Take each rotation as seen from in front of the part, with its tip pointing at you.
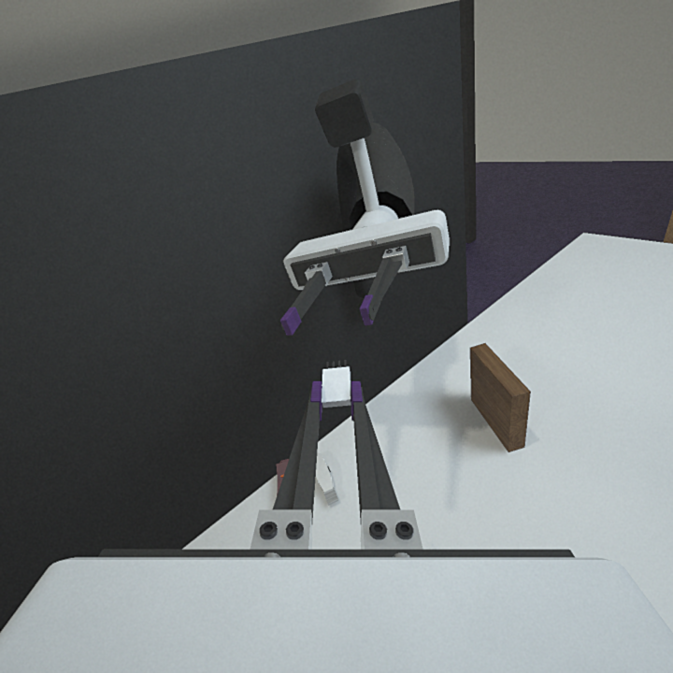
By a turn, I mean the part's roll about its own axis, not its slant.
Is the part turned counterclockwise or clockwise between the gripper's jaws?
clockwise
